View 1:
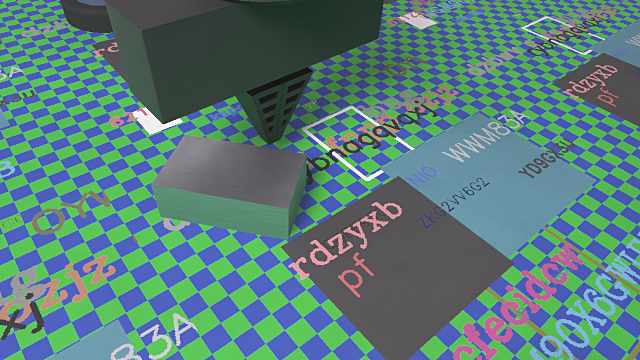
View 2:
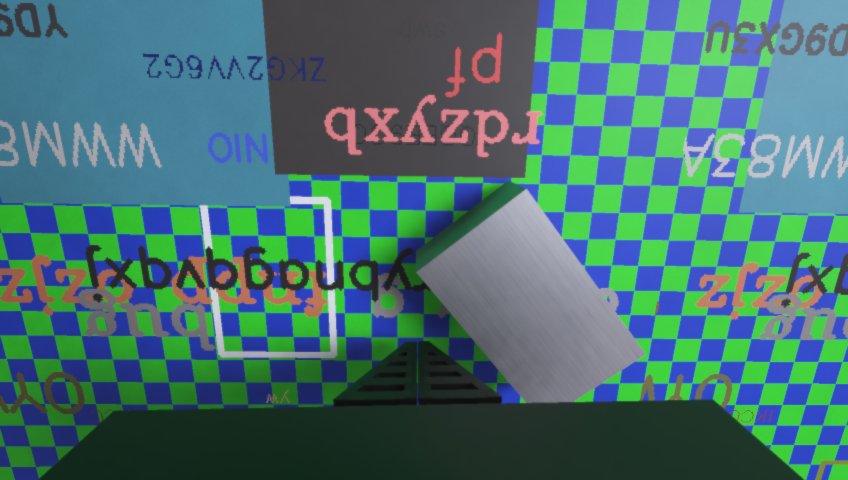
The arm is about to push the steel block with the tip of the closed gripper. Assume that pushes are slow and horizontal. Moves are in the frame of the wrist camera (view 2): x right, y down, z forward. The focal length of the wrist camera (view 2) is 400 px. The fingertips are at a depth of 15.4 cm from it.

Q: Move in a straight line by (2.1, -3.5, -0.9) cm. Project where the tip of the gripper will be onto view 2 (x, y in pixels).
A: (474, 262)

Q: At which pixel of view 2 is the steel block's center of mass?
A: (525, 300)

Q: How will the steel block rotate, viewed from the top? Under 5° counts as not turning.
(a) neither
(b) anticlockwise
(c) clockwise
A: c

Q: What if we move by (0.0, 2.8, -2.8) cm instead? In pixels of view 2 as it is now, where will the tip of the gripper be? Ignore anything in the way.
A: (415, 465)
